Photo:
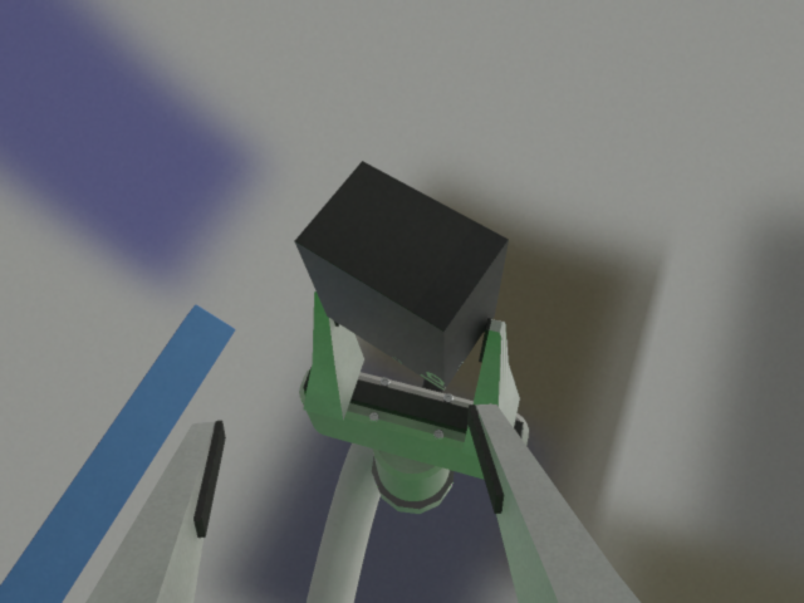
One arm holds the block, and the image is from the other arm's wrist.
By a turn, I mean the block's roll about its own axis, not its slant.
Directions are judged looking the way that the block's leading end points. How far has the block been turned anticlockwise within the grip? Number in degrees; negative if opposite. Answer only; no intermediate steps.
19

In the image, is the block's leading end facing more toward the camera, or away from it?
Toward
